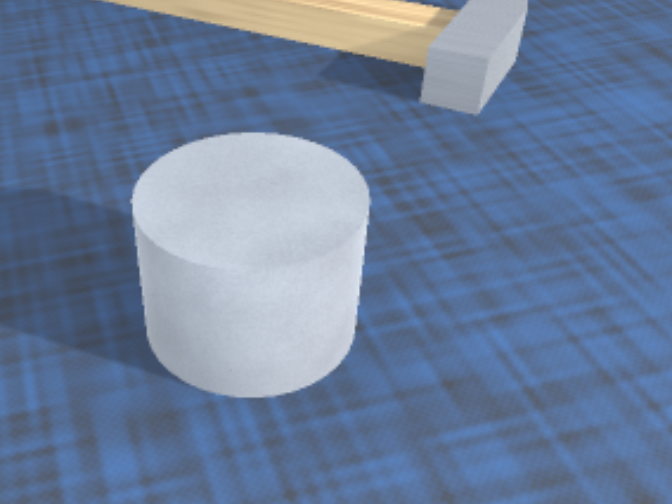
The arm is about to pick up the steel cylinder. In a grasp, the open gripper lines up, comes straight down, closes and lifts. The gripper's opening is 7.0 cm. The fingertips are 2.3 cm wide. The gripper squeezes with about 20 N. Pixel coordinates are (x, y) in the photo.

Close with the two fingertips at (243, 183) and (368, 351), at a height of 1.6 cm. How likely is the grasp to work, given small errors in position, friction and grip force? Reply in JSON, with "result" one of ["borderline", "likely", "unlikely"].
{"result": "likely"}
